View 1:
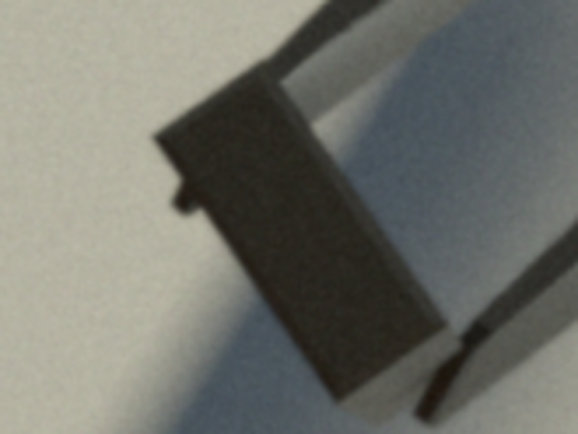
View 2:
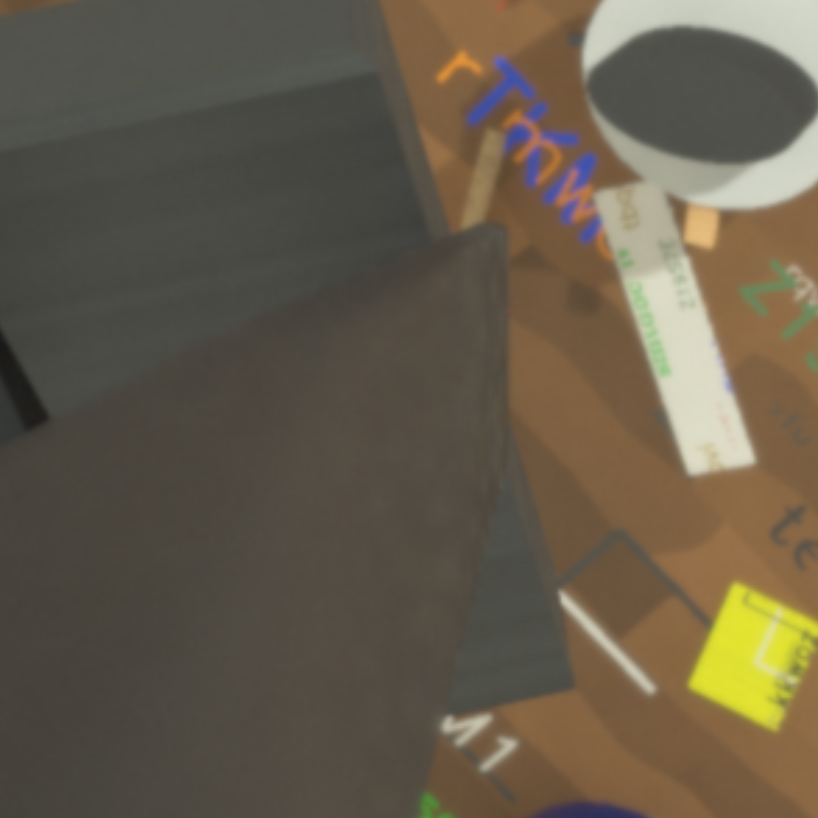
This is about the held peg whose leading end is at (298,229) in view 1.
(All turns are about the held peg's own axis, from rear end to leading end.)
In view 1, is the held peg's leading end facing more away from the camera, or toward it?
toward
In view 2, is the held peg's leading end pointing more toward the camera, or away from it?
away
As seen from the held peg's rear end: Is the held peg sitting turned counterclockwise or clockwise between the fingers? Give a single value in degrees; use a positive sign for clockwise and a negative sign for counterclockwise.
-14
